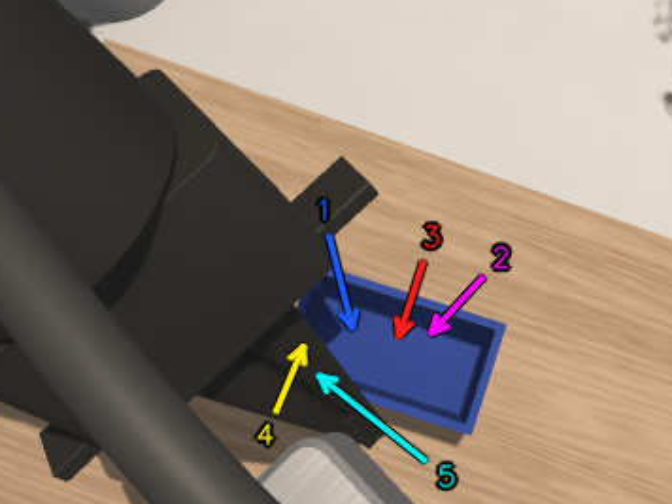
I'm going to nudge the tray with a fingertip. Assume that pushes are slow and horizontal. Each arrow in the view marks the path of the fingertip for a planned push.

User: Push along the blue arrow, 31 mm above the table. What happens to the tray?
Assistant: It slides, and turns counterclockwise by about 25° (seen from above).
